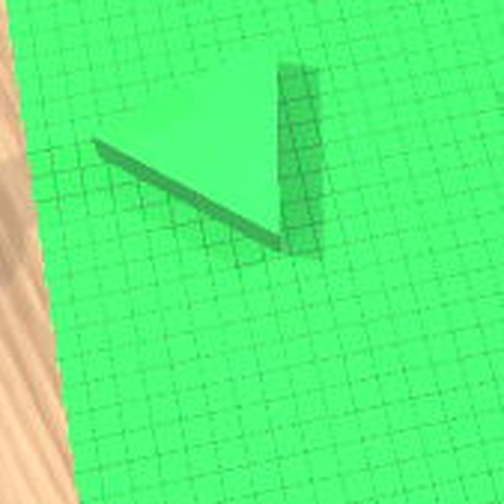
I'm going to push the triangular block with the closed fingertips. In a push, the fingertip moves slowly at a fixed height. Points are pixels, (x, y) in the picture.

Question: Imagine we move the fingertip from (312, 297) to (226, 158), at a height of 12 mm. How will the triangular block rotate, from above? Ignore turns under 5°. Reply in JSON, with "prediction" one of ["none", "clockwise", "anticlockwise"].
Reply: {"prediction": "none"}
